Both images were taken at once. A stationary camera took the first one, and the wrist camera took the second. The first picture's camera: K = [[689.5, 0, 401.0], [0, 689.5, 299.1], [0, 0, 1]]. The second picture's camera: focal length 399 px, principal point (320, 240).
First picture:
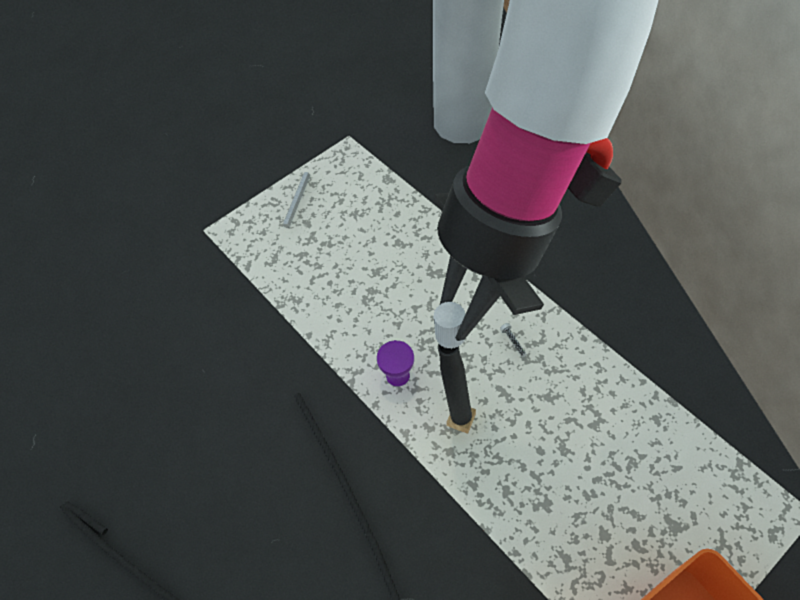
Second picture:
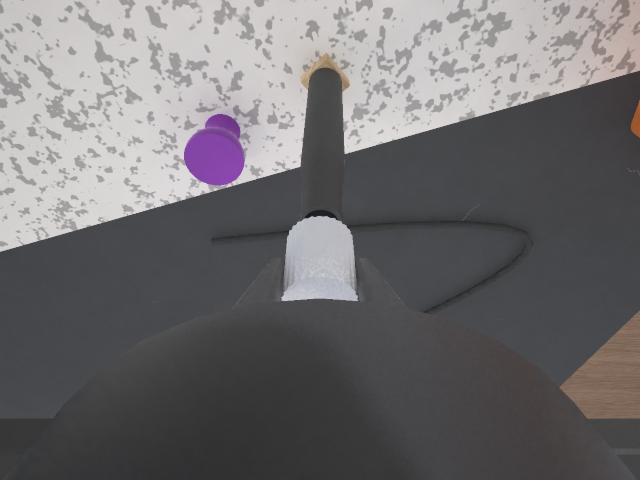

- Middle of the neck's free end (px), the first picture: (448, 346)
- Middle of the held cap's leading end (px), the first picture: (450, 335)
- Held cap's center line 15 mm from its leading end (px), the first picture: (450, 324)
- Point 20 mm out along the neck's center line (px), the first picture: (445, 332)
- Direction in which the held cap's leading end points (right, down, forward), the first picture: [0.09, 0.58, 0.81]
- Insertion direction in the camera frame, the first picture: [0.15, 0.57, 0.81]
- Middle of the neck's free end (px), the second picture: (320, 223)
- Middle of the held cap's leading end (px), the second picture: (319, 241)
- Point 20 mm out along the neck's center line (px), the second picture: (319, 261)
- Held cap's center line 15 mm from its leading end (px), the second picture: (319, 272)
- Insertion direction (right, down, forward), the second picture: [0.02, -0.71, 0.71]
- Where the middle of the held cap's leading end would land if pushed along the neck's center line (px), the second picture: (320, 216)
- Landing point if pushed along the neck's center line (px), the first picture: (452, 344)
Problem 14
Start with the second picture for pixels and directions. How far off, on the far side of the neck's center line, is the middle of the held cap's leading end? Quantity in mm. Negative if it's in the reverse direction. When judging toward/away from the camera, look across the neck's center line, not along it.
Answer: -4
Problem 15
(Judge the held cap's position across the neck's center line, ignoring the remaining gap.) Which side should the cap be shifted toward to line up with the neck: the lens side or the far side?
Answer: the far side
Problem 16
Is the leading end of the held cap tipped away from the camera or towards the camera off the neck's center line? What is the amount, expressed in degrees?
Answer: 4° away
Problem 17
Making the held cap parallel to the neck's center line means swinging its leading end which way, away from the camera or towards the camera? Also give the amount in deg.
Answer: 4° towards
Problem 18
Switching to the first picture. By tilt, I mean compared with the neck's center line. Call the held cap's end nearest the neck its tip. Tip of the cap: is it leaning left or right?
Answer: Left.
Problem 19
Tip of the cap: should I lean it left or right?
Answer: Right.
